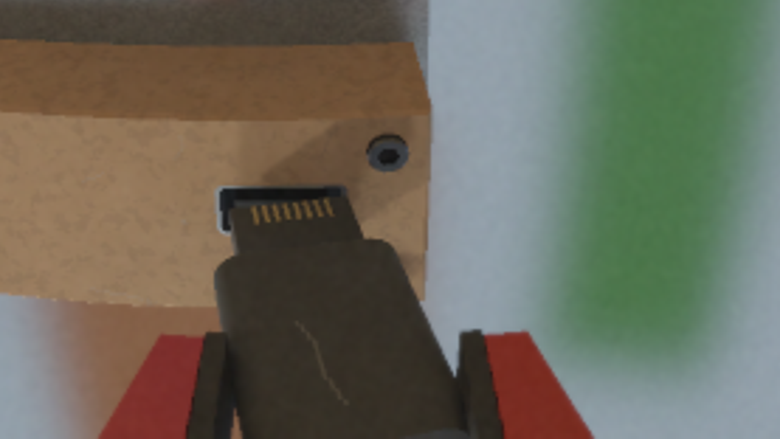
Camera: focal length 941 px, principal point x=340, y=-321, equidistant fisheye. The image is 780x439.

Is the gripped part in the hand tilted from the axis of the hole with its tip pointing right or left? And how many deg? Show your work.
Tip at x=289, y=221
30 mm back along its center line: x=341, y=387
If it were straight, that would be at x=292, y=389
The difference has a component of 49.9 px right
At about 10.27 px/mm, that's 49.9 / 10.27 = 4.9 mm
Its rear end leans asin(4.9 / 30) = 9° that way, so its tip points left
Answer: Left, 9°
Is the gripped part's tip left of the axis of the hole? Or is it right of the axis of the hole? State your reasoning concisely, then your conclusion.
Tip at x=289, y=221, hole at x=281, y=210
Gap along the axis ≈ 1.3 mm
Pushed straight in, it lands at x=289, y=214
Its miss has a component of 7.7 px right
Scale that way ≈ 8.02 px/mm
Offset = 7.7 / 8.02 = 1.0 mm
Answer: Right
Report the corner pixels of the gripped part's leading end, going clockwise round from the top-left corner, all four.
x=228, y=206, x=347, y=194, x=348, y=233, x=231, y=246
